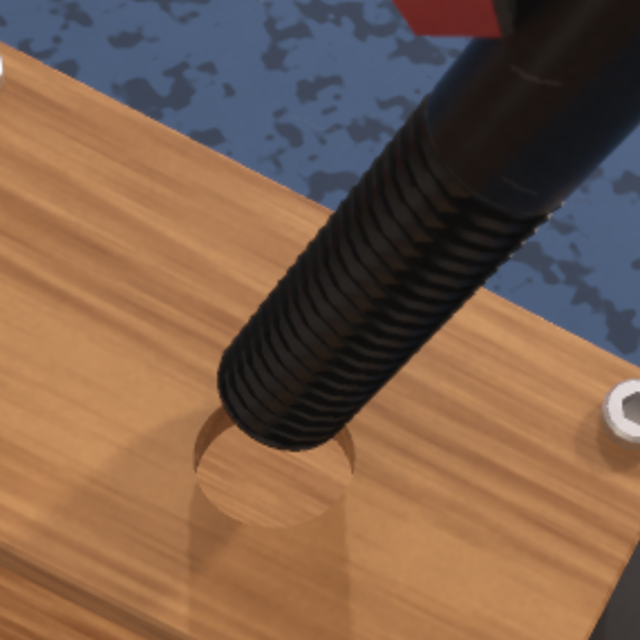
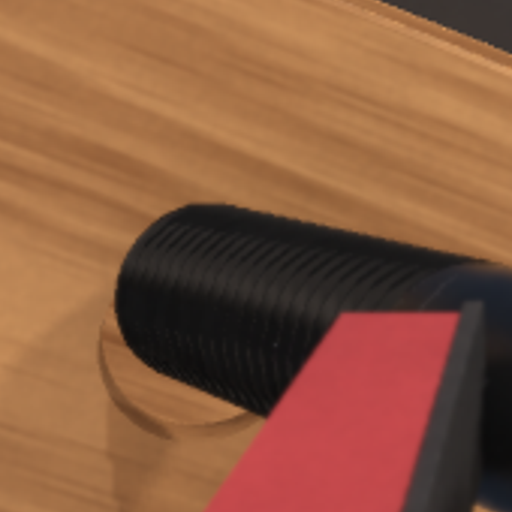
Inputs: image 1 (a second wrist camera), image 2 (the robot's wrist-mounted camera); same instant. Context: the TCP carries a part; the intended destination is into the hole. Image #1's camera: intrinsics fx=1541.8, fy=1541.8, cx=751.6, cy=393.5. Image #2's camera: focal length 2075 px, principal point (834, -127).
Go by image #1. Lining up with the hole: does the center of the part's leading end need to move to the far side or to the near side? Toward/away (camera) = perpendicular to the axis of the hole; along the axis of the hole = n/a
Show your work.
Tip at (282, 392), hole at (275, 456)
Gap along the axis ≈ 3.6 mm
Pushed straight in, it lands at (281, 411)
Its miss has a component of 44.6 px to the far side
Scale that way ≈ 10.21 px/mm
Offset = 44.6 / 10.21 = 4.4 mm
So: Near side
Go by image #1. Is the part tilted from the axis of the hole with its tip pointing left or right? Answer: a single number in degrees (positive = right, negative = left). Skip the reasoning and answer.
-21
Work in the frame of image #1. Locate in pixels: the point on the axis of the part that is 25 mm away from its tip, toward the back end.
(411, 245)
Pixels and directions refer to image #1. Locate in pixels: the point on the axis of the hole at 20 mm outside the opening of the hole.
(277, 338)
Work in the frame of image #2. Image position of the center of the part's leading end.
(198, 290)
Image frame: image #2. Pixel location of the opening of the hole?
(201, 344)
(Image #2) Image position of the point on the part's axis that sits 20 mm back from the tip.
(319, 328)
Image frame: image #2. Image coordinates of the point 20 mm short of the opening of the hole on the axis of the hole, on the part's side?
(196, 415)
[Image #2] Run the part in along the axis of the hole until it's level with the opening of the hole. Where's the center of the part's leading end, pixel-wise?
(199, 281)
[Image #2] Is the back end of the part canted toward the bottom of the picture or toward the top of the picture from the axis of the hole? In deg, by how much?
2 deg up
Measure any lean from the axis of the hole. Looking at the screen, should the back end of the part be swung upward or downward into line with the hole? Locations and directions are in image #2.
downward
